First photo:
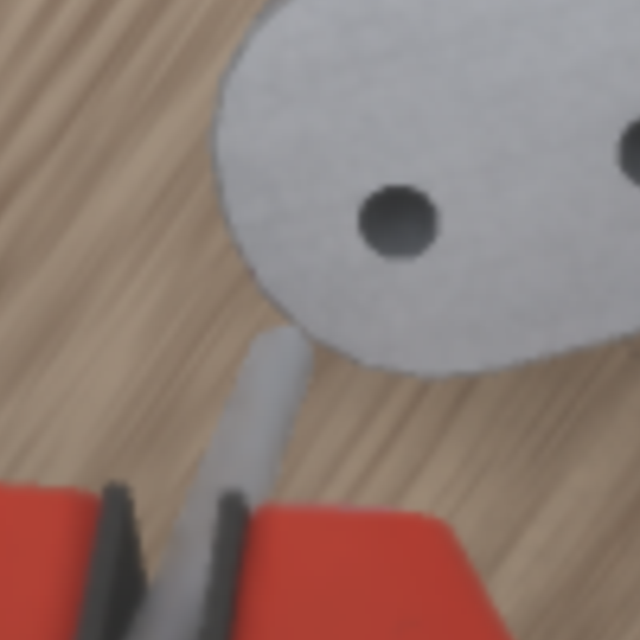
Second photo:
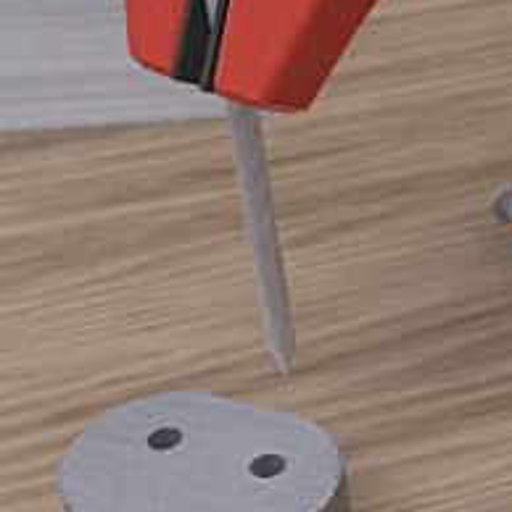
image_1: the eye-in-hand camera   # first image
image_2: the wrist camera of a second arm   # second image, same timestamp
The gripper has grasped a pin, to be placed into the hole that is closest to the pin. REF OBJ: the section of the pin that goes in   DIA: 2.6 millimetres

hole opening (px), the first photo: [398, 222]
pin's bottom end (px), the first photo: [292, 328]
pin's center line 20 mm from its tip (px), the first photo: [224, 509]
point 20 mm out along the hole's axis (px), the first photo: [360, 363]
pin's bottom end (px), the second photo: [287, 374]
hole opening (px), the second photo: [268, 465]
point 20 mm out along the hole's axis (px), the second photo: [234, 291]
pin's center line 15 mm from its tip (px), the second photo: [262, 229]
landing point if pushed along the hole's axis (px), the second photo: [303, 471]
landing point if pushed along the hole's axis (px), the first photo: [321, 250]
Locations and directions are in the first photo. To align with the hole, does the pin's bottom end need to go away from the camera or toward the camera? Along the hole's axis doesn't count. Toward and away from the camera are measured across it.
toward
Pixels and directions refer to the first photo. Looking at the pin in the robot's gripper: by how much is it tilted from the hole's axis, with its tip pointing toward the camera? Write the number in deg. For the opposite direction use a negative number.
0
